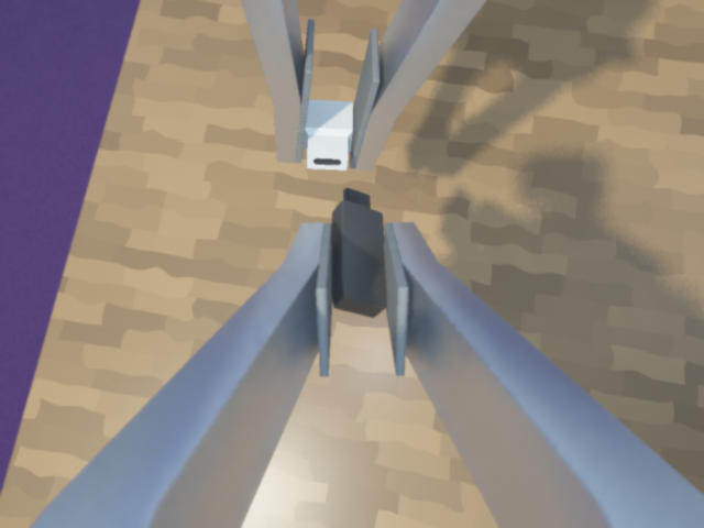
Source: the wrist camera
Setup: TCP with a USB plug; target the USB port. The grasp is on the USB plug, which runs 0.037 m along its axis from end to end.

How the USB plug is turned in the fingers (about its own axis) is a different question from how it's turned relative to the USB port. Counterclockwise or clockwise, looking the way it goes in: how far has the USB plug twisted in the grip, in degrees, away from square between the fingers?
clockwise, 28 degrees
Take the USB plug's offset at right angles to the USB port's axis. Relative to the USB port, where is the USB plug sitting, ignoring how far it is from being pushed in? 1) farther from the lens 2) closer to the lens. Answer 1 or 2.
2
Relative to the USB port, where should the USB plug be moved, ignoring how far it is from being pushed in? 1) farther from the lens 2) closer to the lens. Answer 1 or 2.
1
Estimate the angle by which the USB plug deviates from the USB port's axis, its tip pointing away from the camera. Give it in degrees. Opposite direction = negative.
0
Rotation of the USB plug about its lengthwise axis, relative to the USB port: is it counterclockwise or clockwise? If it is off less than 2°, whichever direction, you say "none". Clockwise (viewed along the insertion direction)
Clockwise
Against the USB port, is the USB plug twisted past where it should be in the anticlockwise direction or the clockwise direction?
clockwise
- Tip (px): (356, 193)
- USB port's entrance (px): (327, 161)
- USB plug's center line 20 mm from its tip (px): (358, 251)
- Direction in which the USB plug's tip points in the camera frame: [-0.01, -0.83, 0.55]
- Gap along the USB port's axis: 15.9 mm
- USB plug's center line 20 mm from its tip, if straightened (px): (357, 251)
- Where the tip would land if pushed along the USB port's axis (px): (356, 152)
